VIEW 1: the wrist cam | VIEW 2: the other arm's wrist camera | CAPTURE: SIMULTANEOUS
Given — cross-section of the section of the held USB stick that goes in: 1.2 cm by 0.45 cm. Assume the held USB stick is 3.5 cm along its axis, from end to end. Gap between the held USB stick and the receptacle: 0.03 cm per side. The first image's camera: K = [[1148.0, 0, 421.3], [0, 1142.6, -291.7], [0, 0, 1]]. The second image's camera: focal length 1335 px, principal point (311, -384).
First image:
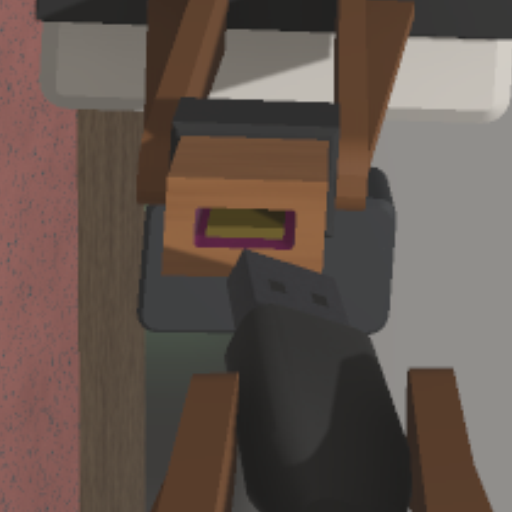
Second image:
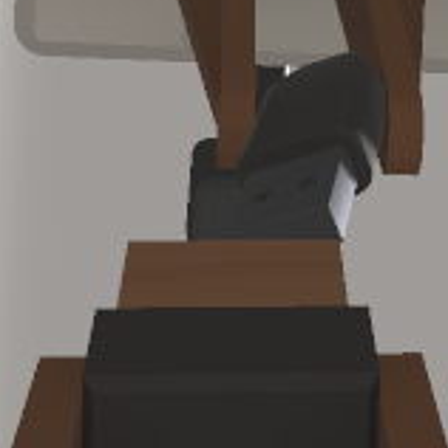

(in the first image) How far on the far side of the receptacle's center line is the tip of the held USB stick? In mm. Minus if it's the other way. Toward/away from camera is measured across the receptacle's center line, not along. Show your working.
Leading end at (281, 279), receptacle at (244, 228)
Gap along the axis ≈ 12.8 mm
Pushed straight in, it lands at (285, 226)
Its miss has a component of 6.3 px nearer to the camera
Scale that way ≈ 7.89 px/mm
Offset = 6.3 / 7.89 = 0.8 mm
Final answer: -0.8

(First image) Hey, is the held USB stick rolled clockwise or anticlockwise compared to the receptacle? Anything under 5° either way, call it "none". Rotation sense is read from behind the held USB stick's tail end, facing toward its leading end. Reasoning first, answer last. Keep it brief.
Across its leading end, its midline runs from (234, 264) to (326, 293)
Matched to the receptacle, that would run from (228, 284) to (332, 274)
So it's rolled about 24° clockwise
Final answer: Clockwise

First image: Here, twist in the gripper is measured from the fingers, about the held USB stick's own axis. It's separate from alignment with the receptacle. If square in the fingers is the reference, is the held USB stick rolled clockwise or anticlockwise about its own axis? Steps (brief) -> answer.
Across its leading end, its midline runs from (234, 264) to (326, 293)
Square in the fingers, that would run from (228, 287) to (332, 271)
So it's rolled about 27° clockwise
Final answer: Clockwise

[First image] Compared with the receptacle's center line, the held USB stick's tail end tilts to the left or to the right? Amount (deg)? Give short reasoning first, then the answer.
Leading end at (281, 279)
30 mm back along its center line: (334, 486)
If it were straight, that would be at (264, 457)
The difference has a component of 74.0 px to the right
At about 11.28 px/mm, that's 74.0 / 11.28 = 6.6 mm
Its tail end leans asin(6.6 / 30) = 13° that way, so its leading end points to the left
Final answer: Right, 13°

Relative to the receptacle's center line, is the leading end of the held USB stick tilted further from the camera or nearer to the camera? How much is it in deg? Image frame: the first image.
Nearer, 5°

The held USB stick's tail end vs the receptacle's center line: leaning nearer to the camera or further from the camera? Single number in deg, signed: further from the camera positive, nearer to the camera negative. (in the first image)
+5
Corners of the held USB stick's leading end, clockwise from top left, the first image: (243, 246), (335, 276), (317, 311), (224, 282)
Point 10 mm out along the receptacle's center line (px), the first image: (238, 269)
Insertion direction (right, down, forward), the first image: [-0.07, -0.03, 1.00]
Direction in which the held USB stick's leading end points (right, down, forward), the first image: [-0.28, -0.14, 0.95]
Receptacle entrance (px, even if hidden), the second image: (233, 303)
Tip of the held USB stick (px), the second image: (282, 239)
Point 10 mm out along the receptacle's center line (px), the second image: (233, 249)
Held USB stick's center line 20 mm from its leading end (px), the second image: (314, 138)
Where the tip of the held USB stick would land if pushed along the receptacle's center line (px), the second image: (286, 308)
